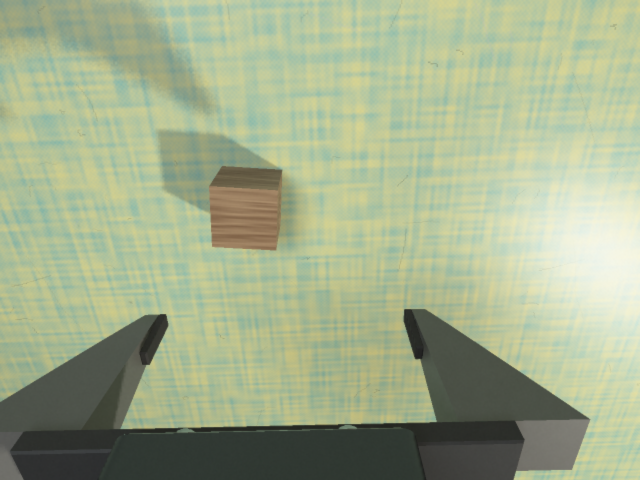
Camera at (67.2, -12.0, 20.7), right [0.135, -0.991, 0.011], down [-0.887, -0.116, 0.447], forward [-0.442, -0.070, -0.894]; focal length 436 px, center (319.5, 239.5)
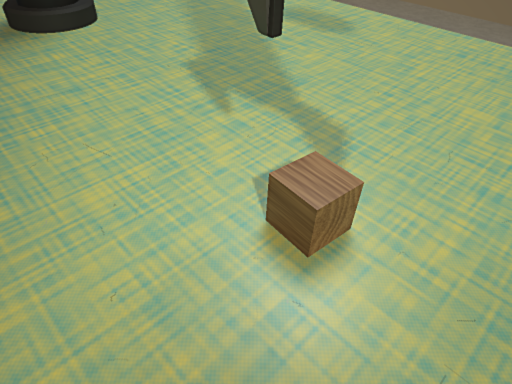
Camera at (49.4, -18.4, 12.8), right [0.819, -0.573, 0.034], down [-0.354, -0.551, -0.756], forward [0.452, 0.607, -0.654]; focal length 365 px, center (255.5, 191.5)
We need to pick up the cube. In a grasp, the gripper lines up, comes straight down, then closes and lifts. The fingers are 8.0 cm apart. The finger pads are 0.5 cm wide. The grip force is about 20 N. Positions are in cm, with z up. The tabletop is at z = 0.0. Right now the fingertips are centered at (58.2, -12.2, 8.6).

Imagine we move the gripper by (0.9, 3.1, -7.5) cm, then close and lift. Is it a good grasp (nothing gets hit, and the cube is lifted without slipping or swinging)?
Yes
